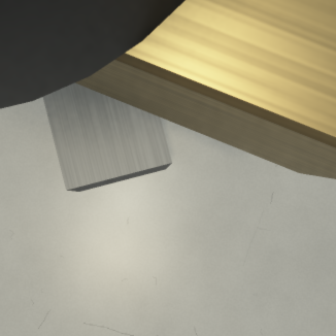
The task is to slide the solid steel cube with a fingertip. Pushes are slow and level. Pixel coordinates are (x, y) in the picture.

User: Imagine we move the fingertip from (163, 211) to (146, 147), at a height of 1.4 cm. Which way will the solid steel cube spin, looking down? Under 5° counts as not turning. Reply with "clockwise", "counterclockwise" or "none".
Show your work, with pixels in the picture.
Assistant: In the picture, it goes mostly up.
The center of mass is at (108, 131).
The push's line passes right of the center of mass.
Pushing up, right of the center of mass, turns it counterclockwise.
Answer: counterclockwise
